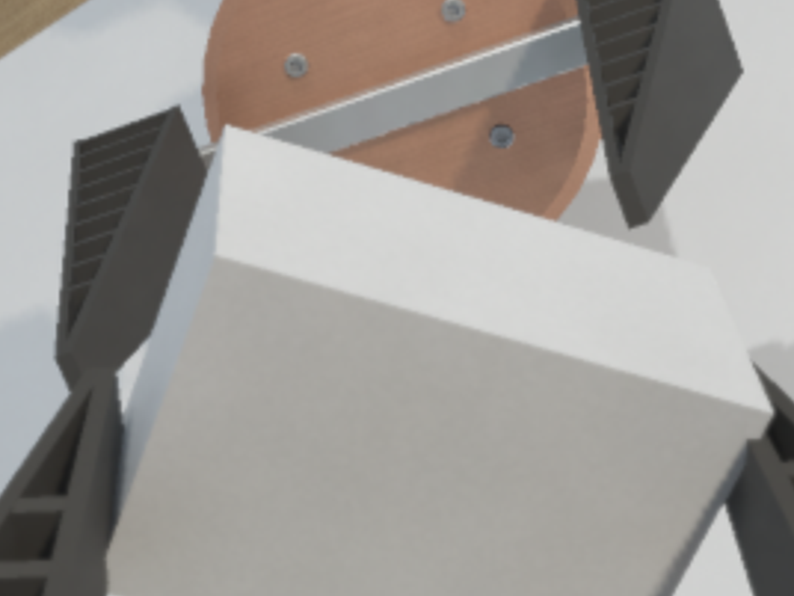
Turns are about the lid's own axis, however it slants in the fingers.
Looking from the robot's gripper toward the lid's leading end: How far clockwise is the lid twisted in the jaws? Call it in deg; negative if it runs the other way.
22
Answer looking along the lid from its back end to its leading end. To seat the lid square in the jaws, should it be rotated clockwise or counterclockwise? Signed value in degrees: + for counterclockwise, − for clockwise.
22
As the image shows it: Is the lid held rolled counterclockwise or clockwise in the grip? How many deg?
Clockwise, 22°
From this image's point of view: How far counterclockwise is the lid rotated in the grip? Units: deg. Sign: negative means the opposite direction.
-22
